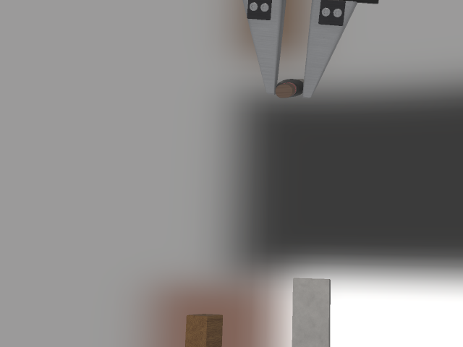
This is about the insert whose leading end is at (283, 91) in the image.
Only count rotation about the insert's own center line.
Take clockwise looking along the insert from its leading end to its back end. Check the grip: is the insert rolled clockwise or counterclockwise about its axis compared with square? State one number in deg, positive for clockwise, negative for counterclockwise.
-9

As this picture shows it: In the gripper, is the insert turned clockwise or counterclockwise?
counterclockwise

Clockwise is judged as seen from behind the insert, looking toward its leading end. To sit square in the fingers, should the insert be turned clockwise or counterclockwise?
counterclockwise
